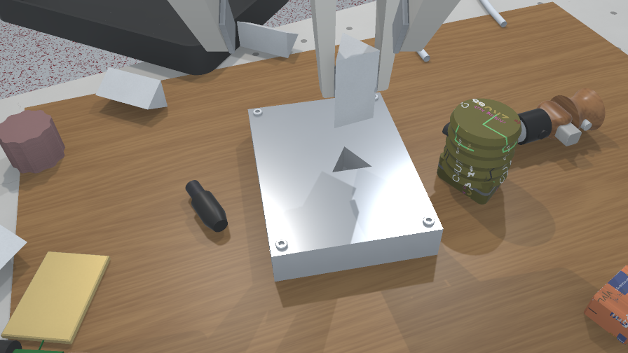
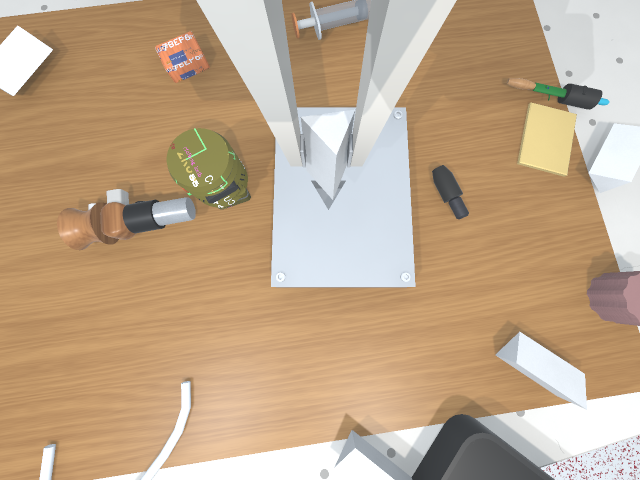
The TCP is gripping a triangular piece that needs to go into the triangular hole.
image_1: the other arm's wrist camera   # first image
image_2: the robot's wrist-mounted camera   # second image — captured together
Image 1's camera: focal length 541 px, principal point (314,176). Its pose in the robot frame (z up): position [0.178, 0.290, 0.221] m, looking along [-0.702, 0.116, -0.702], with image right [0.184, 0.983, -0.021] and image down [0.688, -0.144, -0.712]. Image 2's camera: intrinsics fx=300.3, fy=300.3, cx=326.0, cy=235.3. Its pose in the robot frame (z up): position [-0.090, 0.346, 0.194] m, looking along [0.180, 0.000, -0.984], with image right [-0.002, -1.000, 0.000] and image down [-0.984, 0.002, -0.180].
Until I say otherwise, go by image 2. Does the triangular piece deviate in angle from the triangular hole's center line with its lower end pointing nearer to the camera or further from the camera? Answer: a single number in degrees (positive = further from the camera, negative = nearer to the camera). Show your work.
If it were straight, the triangular piece would be seen about 21° from end-on
It's seen about 27° from end-on
Its top leans 27 - 21 = 6° further from the camera, so its lower end points nearer to the camera
=> -6
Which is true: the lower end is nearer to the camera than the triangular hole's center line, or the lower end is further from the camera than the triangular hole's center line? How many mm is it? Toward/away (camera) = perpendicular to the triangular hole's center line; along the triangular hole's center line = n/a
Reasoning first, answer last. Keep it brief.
Image 2: lower end at (328,178), triangular hole at (328,190)
Image 1: lower end at (349,115), triangular hole at (349,161)
Let g be the gap along the axis, d the offset away from image 2's camera, and s the offset to the right in image 2
s ≈ 0.1 mm
In image 2 it looks 6.0 mm out along the axis: 0.33 g + 0.95 d = 6.0
In image 1 it looks 23.7 mm out along the axis: 0.73 g - 0.66 d - 0.16 s = 23.7
Solving: g = 29.1 mm, d = -3.8 mm
=> nearer, 3.8 mm
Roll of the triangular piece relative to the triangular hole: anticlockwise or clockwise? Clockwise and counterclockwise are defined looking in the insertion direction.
anticlockwise
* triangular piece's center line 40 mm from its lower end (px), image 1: (352,51)
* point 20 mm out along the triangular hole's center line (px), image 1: (350,133)
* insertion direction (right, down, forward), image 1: [0.02, 0.71, 0.70]
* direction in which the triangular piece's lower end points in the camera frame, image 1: [0.01, 0.64, 0.77]
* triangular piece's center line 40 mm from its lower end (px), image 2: (330,129)
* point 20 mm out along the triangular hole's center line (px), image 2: (328,177)
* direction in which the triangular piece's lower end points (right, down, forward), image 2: [-0.01, 0.28, 0.96]
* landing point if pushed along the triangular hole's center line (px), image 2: (328,195)
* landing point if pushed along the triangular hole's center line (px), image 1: (347,157)
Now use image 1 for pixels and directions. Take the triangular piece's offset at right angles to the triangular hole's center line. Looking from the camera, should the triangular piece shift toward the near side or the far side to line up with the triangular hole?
Near side
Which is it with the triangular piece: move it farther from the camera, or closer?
Move it closer to the camera, 3.6 mm.
